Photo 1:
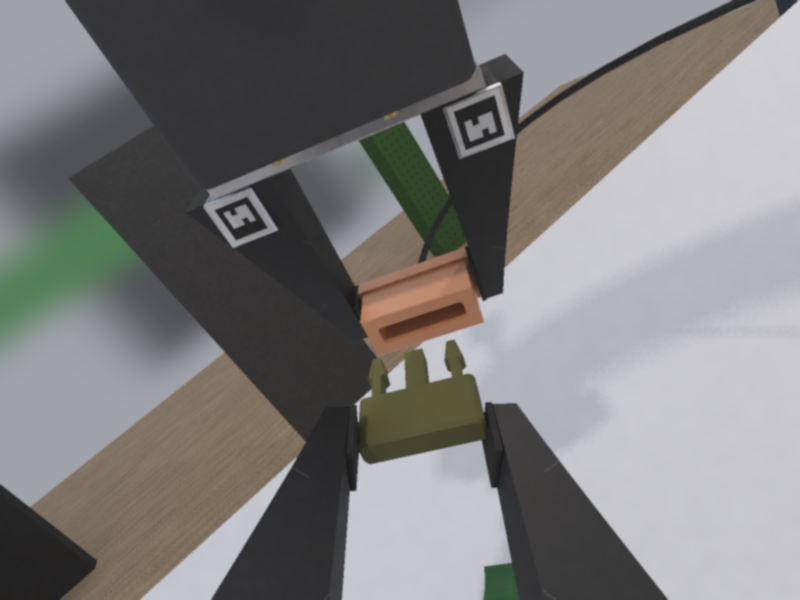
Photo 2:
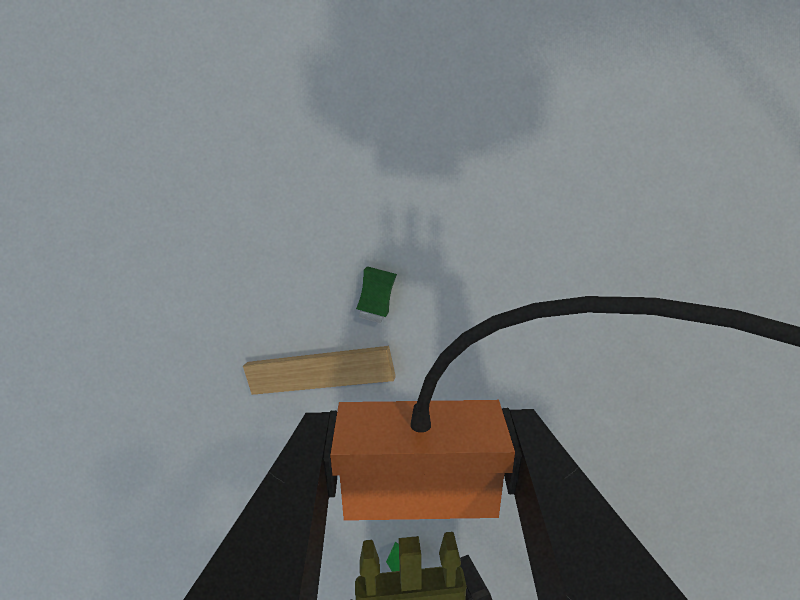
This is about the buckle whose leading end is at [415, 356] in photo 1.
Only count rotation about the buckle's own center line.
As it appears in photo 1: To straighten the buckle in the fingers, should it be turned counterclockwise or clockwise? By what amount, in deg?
16° clockwise

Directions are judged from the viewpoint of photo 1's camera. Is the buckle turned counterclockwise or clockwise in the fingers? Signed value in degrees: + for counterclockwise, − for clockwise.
16

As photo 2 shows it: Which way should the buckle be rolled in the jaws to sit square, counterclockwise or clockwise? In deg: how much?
16° counterclockwise
